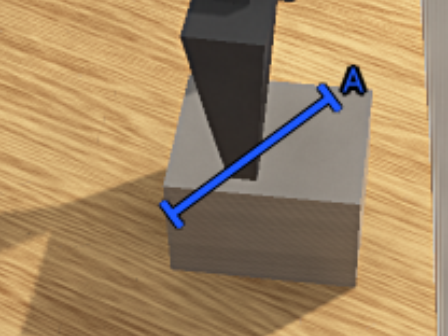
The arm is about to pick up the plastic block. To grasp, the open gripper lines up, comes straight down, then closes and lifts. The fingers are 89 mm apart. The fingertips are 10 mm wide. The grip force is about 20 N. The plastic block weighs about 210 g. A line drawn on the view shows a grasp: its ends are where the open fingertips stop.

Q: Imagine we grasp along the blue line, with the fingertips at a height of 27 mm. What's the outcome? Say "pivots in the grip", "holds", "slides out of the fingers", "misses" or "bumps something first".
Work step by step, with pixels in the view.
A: Open fingertips: (171, 214) and (329, 97)
Way in: a finger hits the plastic block at (167, 184).
Answer: bumps something first
